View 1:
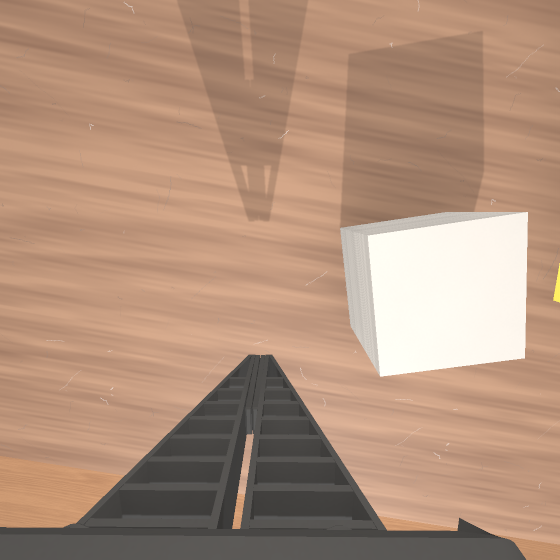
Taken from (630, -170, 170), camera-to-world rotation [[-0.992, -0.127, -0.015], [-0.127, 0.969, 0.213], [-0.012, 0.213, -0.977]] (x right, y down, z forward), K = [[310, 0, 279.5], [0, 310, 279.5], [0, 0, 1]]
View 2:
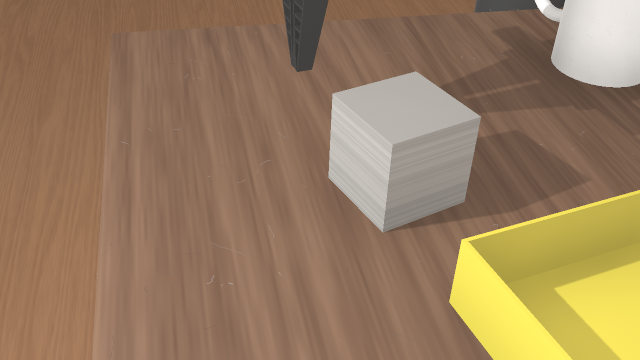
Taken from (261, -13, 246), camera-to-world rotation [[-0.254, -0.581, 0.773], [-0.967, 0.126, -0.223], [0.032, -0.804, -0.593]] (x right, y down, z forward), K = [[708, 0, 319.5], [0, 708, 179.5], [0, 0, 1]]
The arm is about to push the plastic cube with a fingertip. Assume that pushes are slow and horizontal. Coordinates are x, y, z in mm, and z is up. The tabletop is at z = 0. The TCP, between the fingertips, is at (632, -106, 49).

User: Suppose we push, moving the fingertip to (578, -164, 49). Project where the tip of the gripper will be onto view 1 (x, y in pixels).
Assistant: (416, 245)

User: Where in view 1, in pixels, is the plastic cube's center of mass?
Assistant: (417, 282)

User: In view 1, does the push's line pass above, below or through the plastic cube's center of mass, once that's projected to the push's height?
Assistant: Above it

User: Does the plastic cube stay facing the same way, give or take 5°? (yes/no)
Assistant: no
